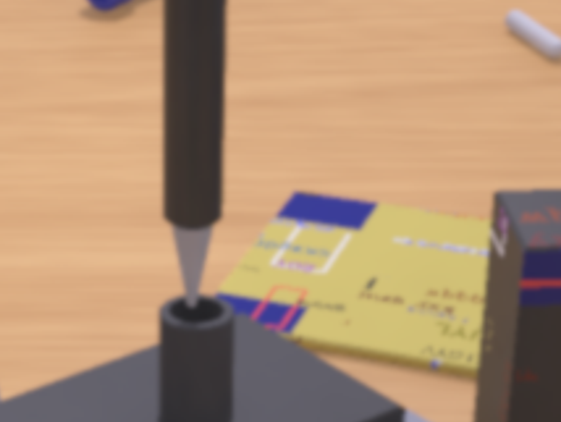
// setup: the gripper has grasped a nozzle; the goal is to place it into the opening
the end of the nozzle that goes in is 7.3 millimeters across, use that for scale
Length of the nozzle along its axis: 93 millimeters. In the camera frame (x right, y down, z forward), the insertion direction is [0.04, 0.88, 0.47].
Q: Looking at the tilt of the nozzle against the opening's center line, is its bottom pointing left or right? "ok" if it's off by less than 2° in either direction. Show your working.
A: Bottom at (191, 304)
50 mm back along its center line: (194, 13)
If it were straight, that would be at (194, 13)
The difference has a component of 0.0 px left
At about 6.61 px/mm, that's 0.0 / 6.61 = 0.0 mm
Its upper end leans asin(0.0 / 50) = 0° that way
So: ok

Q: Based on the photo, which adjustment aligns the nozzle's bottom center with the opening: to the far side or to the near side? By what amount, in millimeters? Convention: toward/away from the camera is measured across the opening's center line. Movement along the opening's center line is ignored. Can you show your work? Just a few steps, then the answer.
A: Bottom at (191, 304), opening at (196, 310)
Gap along the axis ≈ 1.1 mm
Pushed straight in, it lands at (191, 309)
Its miss has a component of 0.1 px to the far side
Scale that way ≈ 2.84 px/mm
Offset = 0.1 / 2.84 = 0.0 mm
So: 0.0 mm
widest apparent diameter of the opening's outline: 57 px
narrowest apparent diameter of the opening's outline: 26 px
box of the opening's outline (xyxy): [168, 297, 224, 323]
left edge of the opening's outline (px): (168, 309)
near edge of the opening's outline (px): (196, 323)
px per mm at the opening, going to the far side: 2.8
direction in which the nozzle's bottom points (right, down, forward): [0.04, 0.88, 0.47]
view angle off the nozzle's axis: 62°
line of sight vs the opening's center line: 62°
